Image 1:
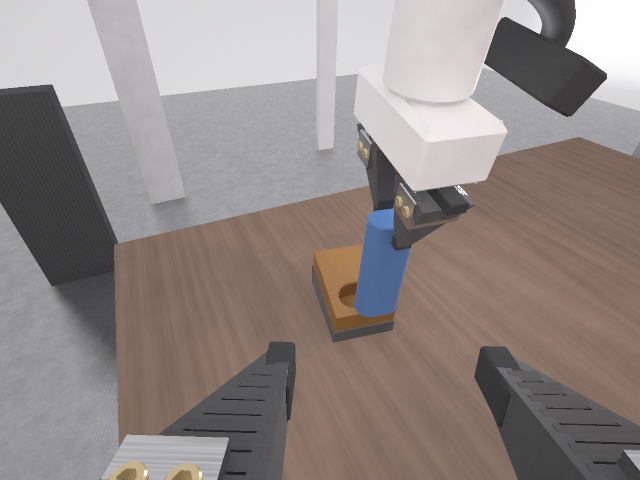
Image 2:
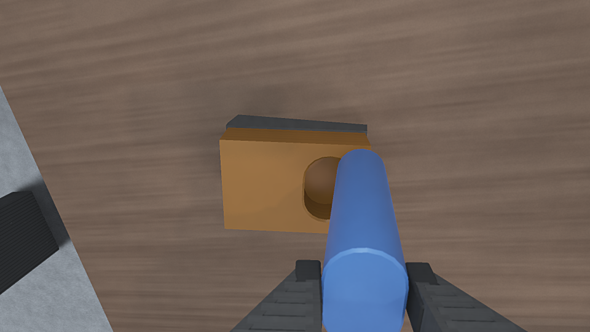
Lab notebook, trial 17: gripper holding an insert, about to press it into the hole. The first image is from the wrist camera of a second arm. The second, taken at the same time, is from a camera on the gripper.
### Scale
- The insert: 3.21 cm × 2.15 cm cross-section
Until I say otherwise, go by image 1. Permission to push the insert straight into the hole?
Not yet. Swing the insert's rear end 8° nearer to the camera, pivoting on its tip. Shift the insert 12.8 mm to the left and 8.9 mm further from the camera. Then slide it straight in.
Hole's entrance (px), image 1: (360, 293)
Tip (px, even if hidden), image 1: (374, 305)
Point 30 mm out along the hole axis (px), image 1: (365, 268)
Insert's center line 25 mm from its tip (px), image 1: (379, 281)
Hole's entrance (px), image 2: (328, 190)
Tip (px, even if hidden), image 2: (360, 181)
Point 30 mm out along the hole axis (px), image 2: (332, 226)
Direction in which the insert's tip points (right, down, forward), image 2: [0.17, -0.35, 0.92]
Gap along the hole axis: 1.8 mm
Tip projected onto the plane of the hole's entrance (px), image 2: (359, 179)
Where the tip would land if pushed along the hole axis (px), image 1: (374, 306)

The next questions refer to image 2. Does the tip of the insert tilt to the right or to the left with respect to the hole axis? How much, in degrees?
7° right

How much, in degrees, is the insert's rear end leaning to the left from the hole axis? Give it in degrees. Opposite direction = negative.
7
